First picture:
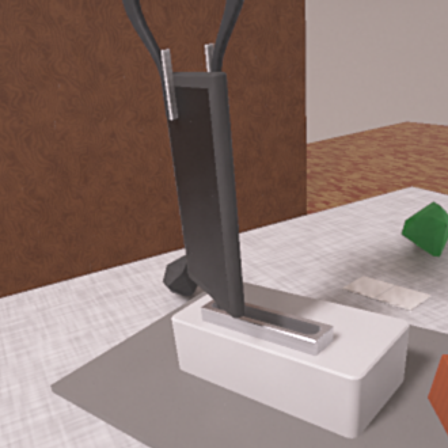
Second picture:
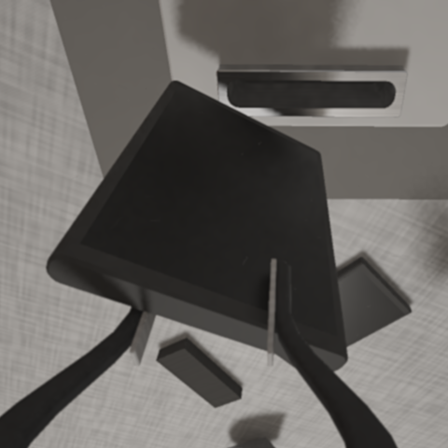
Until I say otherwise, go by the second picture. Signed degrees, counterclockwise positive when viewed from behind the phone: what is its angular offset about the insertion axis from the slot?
-26.9
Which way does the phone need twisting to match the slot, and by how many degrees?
Counterclockwise, 26.9°
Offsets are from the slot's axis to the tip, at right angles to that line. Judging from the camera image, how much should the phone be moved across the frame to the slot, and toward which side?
25.6 mm toward the right
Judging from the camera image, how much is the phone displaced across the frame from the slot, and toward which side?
25.6 mm toward the left
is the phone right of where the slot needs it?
no
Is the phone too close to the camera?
No.
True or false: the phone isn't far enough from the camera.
False
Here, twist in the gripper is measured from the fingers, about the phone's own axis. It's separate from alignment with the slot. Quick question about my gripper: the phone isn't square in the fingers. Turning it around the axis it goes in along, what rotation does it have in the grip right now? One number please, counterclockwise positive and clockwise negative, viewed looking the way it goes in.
-26.9°
